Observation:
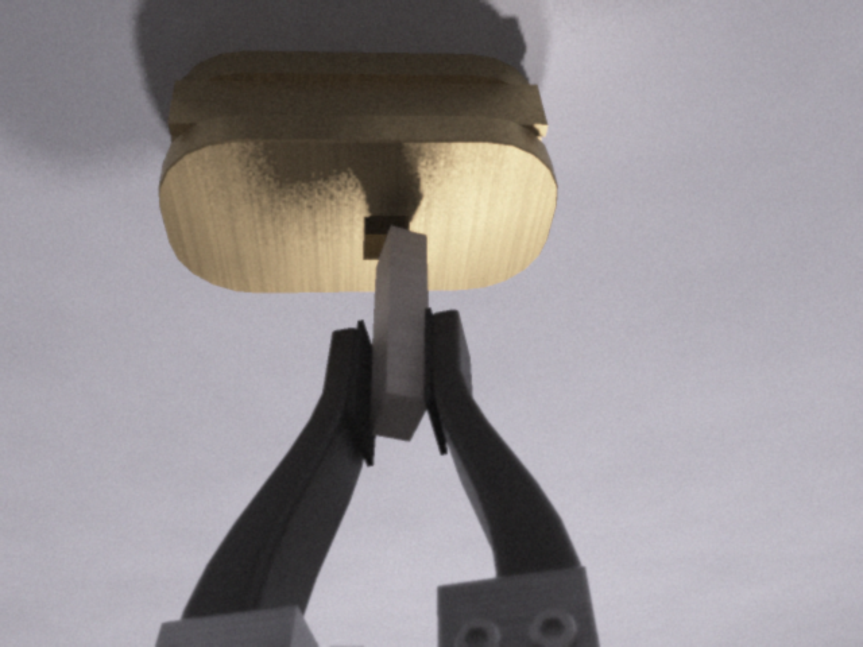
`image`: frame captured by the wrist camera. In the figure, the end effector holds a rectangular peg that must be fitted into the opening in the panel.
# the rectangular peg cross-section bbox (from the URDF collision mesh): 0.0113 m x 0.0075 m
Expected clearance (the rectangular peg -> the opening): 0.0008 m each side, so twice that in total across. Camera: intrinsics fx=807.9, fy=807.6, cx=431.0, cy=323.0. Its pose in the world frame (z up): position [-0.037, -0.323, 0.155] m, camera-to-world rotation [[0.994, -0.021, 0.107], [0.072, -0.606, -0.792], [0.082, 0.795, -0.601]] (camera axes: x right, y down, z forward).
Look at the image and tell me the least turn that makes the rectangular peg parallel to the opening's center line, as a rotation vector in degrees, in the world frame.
[8, 4, 0]
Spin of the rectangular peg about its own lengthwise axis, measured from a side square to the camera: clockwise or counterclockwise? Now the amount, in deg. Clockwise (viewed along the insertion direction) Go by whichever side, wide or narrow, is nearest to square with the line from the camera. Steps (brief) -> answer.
Across its tip, its midline runs from (385, 246) to (416, 253)
Square to the camera, that would run from (384, 249) to (416, 249)
So it's rolled about 16° clockwise
So: 16 deg clockwise
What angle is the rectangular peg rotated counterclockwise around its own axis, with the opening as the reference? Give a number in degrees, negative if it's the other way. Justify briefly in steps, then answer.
Across its tip, its midline runs from (385, 246) to (416, 253)
Matched to the opening, that would run from (384, 249) to (416, 250)
So it's rolled about 14° clockwise
So: -14
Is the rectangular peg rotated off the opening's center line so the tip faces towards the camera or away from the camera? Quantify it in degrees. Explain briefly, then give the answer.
If it were straight, the rectangular peg would be seen about 48° from end-on
It's seen about 39° from end-on
Its tail end leans 48 - 39 = 9° towards the camera, so its tip points away from the camera
So: 9 deg away
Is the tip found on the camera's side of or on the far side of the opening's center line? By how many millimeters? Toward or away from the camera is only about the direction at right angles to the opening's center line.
2.8 mm to the camera's side
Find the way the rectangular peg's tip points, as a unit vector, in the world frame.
[0.07, -0.14, -0.99]
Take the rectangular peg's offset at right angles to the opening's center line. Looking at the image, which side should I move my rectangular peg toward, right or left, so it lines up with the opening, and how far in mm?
Left, 2.9 mm
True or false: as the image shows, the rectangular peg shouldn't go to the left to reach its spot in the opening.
False
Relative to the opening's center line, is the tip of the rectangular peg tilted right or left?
Right
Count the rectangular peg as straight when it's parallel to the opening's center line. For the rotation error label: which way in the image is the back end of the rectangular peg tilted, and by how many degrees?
Left, 3°
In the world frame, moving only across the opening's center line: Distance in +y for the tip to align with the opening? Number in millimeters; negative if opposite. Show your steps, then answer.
Move right ≈ -2.9 mm, along [1.00, 0.08, 0.00]
Move away from the camera ≈ 2.8 mm, along [0.08, -1.00, 0.00]
y: -2.9 × 0.08 + 2.8 × -1.0 = -3.0 mm
So: -3.0
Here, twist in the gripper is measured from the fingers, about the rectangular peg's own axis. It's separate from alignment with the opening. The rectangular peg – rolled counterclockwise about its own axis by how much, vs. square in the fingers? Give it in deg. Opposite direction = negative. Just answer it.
-31
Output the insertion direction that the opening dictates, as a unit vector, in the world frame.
[0.00, 0.00, -1.00]
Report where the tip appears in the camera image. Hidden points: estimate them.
(400, 249)
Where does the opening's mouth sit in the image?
(386, 238)
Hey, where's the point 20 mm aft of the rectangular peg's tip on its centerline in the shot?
(400, 318)
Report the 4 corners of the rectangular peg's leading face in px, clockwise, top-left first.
(392, 226), (423, 234), (408, 271), (378, 264)
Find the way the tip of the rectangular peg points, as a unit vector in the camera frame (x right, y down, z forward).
[-0.02, -0.70, 0.71]
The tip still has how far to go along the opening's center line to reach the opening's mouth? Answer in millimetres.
6.0 mm
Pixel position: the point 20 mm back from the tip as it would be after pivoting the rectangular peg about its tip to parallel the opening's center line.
(407, 328)
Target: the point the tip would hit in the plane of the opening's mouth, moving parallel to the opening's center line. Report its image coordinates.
(399, 228)
